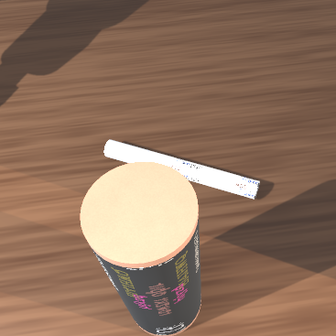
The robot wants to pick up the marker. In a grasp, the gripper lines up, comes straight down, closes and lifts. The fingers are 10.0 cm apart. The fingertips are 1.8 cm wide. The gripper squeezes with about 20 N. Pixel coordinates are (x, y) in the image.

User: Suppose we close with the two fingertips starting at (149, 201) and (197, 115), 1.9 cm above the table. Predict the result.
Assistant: The fingers miss it, and close on air.
